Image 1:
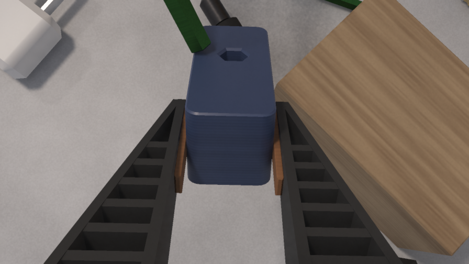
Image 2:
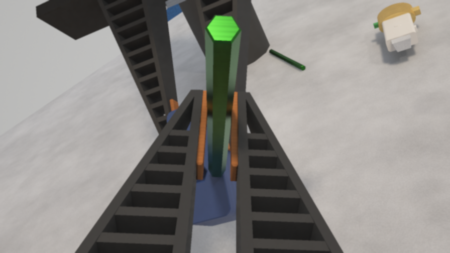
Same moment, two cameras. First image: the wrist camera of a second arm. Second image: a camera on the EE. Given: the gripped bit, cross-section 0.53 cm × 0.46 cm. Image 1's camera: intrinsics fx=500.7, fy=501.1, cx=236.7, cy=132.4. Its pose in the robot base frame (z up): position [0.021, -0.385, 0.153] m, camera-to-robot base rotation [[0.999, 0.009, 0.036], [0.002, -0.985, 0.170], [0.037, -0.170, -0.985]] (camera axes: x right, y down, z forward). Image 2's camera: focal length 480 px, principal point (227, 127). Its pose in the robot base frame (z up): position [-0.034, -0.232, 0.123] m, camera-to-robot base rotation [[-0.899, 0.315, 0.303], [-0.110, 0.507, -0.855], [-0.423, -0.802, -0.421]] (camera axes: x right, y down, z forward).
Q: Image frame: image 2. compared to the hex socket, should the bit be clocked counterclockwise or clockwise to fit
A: counterclockwise
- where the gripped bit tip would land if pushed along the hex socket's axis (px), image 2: (218, 170)
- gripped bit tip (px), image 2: (216, 170)
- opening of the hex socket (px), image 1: (233, 54)
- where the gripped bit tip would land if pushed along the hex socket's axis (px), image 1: (200, 51)
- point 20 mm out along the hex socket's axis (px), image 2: (166, 164)
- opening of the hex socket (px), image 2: (197, 173)

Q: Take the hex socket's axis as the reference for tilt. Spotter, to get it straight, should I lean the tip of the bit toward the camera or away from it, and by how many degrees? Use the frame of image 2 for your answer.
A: Toward the camera, 21°

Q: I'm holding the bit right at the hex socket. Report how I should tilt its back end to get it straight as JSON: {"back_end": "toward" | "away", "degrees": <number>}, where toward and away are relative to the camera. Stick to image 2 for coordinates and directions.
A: {"back_end": "away", "degrees": 21}
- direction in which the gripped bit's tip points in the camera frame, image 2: [-0.03, 0.33, 0.94]
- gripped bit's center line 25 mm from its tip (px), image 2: (217, 145)
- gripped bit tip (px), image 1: (200, 46)
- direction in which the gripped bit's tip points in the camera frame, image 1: [0.39, 0.74, 0.55]
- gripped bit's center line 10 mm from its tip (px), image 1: (178, 4)

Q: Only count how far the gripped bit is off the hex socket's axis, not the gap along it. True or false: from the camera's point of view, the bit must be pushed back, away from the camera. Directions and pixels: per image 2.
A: True

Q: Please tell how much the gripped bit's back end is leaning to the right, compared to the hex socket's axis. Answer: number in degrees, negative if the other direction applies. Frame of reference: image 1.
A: -25
